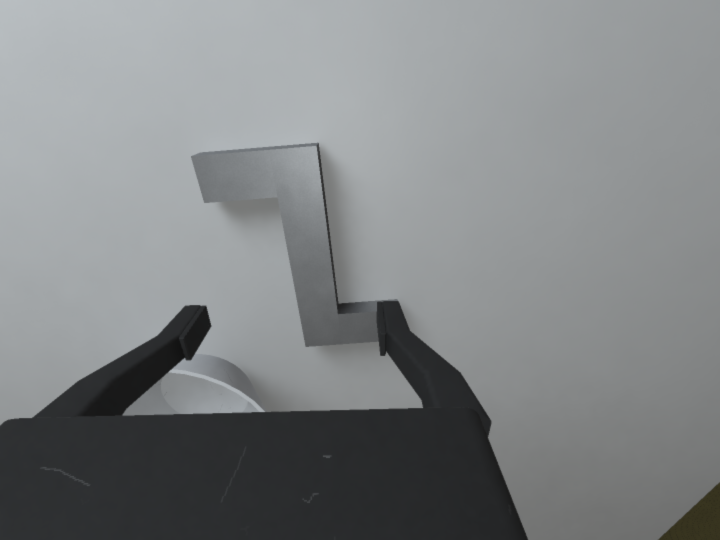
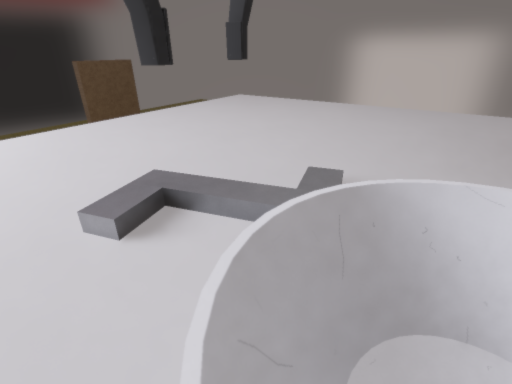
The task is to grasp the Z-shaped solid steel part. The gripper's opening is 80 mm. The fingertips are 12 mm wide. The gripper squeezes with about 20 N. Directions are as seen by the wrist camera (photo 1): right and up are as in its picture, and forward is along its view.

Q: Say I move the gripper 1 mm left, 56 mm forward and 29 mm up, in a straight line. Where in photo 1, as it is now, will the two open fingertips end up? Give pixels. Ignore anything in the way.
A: (245, 259) and (370, 256)

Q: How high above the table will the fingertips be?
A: 38 mm

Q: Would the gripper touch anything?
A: No.

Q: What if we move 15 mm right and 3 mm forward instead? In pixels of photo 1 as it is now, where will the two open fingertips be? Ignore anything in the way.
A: (242, 314) and (406, 311)

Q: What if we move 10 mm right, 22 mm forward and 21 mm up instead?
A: (245, 272) and (392, 269)
